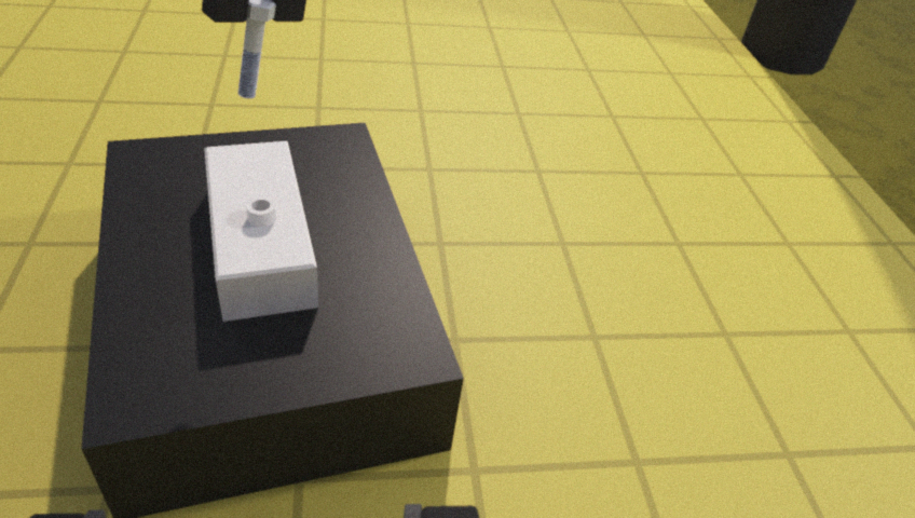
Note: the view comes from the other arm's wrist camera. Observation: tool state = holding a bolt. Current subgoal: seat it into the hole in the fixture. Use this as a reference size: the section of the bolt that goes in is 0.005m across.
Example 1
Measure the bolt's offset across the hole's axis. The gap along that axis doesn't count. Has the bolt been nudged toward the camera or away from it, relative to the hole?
Away from it

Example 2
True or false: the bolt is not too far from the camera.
False

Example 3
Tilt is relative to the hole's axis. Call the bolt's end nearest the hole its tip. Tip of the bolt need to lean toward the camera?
No

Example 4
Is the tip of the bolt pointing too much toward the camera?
Yes

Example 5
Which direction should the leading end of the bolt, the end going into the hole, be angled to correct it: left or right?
right

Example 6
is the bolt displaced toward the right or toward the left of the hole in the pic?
toward the left

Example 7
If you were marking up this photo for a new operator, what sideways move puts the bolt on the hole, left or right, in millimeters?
Right, 0.7 mm

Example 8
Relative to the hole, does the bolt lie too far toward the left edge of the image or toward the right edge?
It lies too far toward the left edge.
